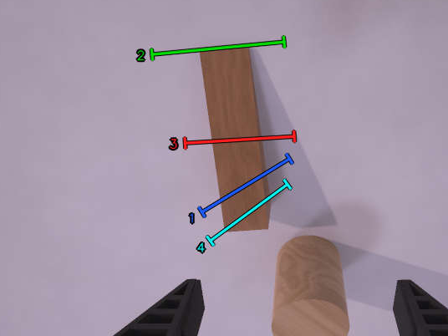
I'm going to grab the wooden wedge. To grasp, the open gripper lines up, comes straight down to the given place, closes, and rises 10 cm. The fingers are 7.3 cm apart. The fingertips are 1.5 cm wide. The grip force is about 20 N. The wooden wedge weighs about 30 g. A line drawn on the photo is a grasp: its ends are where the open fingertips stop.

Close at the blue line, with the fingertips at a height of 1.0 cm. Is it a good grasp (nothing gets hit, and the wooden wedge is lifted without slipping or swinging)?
Yes.
